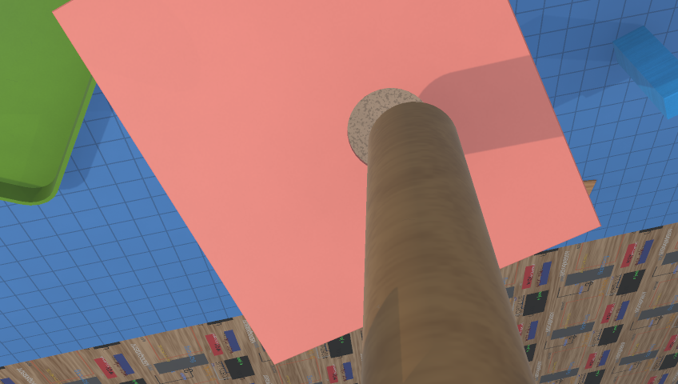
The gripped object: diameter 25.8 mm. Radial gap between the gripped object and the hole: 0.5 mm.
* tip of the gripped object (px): (413, 144)
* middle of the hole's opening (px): (390, 130)
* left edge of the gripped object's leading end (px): (368, 144)
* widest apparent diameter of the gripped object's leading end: 91 px
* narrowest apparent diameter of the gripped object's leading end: 83 px
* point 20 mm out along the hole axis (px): (393, 148)
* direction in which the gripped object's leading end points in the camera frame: [0.05, -0.45, 0.89]
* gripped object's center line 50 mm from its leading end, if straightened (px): (429, 207)
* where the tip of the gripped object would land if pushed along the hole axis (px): (409, 130)
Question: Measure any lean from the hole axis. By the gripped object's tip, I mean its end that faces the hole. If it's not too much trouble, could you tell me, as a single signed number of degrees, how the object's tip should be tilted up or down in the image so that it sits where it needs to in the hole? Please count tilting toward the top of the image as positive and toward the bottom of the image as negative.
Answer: -7°
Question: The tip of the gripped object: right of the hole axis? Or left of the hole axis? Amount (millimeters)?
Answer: right, 5.9 mm
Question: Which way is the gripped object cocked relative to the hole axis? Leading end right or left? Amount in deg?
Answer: right, 1 deg
